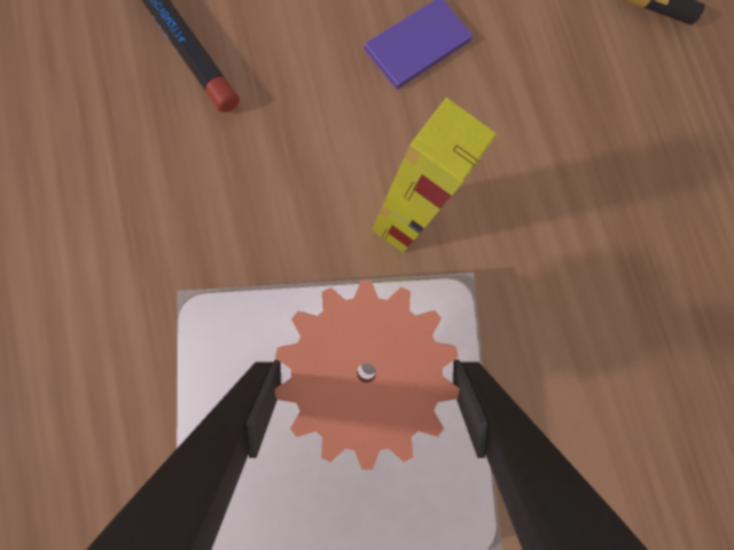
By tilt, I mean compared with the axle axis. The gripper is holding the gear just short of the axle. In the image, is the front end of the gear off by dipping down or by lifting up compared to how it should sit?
up
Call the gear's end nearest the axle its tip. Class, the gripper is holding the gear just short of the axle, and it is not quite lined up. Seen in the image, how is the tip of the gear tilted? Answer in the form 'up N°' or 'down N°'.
up 4°
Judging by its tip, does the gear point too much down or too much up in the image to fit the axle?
up
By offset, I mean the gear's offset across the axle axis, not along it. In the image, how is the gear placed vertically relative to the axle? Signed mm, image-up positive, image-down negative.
-0.9 mm
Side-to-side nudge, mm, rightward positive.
0.8 mm
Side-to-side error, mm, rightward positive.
-0.8 mm
